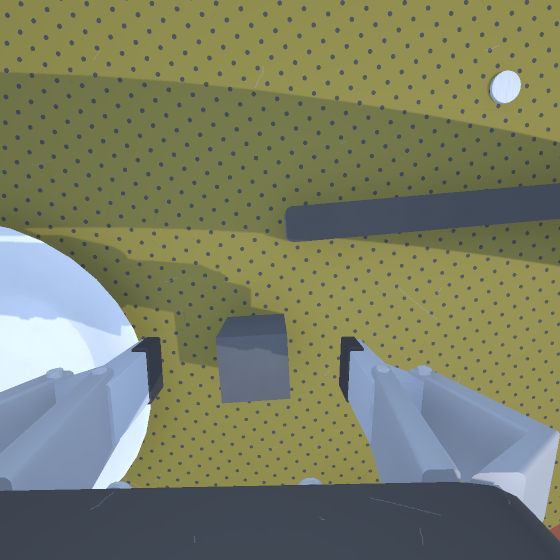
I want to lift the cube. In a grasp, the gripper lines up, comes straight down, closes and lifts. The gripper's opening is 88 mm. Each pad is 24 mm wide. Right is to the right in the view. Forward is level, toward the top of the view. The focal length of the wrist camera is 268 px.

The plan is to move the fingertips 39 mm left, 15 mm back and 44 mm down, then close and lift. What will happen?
A finger hits the cube on the way in.
